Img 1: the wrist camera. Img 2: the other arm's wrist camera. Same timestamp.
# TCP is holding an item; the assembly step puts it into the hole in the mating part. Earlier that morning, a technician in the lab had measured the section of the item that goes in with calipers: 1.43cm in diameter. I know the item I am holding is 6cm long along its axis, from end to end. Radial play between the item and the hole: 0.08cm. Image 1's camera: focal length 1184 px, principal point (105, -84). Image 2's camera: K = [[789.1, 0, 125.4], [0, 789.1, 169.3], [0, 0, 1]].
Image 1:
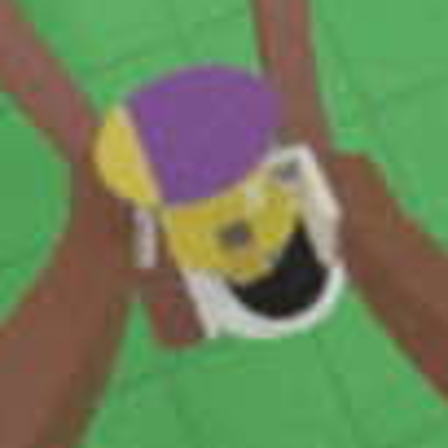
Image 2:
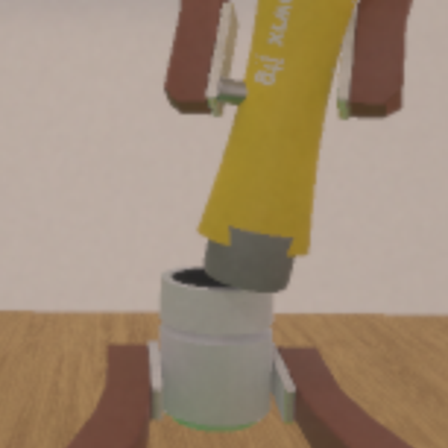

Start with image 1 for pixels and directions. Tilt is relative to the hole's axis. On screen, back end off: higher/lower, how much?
Higher, 2.6°

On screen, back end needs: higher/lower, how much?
Lower, 2.6°

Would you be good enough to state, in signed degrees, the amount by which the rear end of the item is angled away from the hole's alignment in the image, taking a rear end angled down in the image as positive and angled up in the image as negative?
-2.6°

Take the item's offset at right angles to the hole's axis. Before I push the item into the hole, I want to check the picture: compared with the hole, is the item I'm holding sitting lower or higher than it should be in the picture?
higher

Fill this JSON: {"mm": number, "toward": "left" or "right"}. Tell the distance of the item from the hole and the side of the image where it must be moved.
{"mm": 5.7, "toward": "right"}

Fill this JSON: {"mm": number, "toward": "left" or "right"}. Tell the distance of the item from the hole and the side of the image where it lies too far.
{"mm": 5.7, "toward": "left"}

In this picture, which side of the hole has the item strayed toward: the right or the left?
It has strayed toward the left.

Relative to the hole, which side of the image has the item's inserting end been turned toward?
Right

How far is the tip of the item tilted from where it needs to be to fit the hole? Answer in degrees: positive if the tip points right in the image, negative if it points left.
+11.0°

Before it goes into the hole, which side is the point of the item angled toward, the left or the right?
It's angled toward the right.
